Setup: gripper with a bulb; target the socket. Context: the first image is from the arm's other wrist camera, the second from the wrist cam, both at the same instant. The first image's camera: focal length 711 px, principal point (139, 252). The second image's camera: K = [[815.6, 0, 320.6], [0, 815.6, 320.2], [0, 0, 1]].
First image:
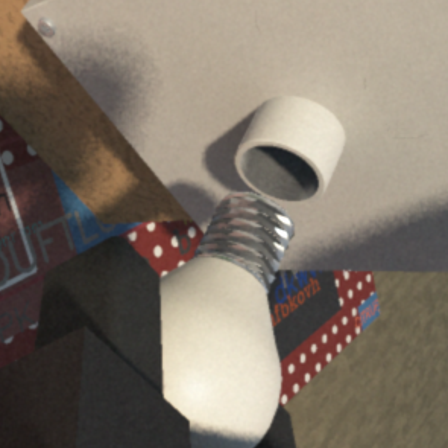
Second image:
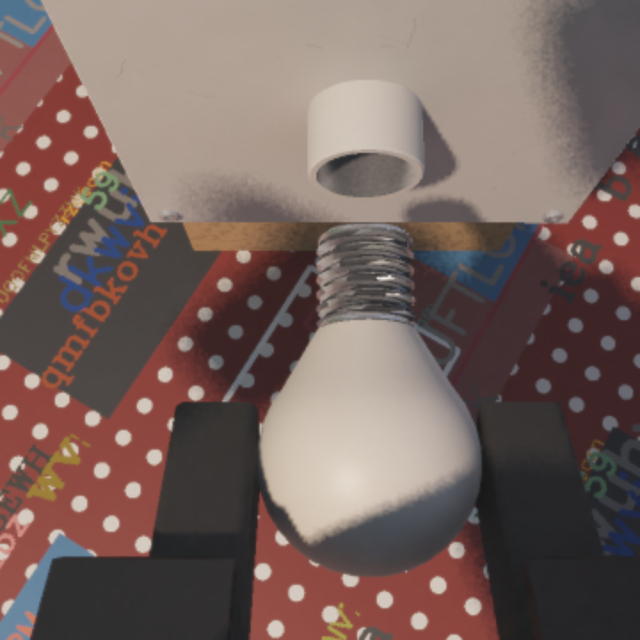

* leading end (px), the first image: (257, 216)
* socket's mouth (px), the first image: (278, 174)
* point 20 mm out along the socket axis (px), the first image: (244, 247)
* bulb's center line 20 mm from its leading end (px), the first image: (220, 295)
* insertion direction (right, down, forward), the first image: [0.44, -0.79, 0.43]
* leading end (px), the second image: (364, 239)
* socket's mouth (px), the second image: (365, 176)
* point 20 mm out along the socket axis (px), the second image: (367, 282)
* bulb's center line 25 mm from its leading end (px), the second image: (366, 380)
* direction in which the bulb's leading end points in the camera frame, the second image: [0.00, -0.96, 0.28]
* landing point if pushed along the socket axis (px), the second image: (363, 176)
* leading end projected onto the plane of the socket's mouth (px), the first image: (277, 173)
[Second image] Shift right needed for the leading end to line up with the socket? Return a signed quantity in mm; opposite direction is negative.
0
